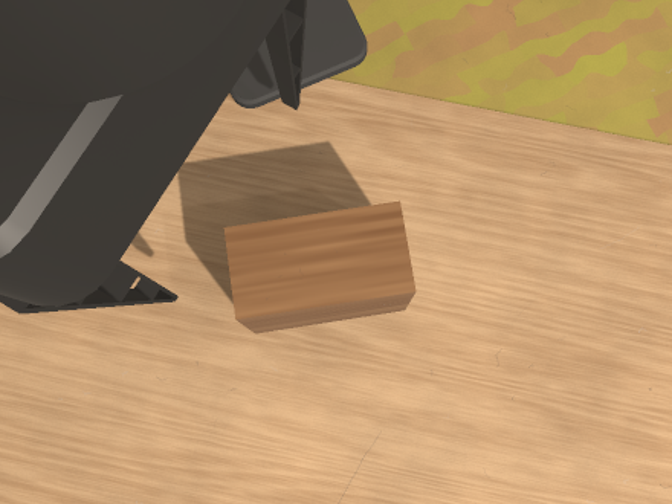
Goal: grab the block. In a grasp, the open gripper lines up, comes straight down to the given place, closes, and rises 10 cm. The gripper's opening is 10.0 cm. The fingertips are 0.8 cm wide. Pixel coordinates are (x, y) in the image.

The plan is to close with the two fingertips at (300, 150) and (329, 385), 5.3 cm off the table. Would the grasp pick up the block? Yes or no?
Yes
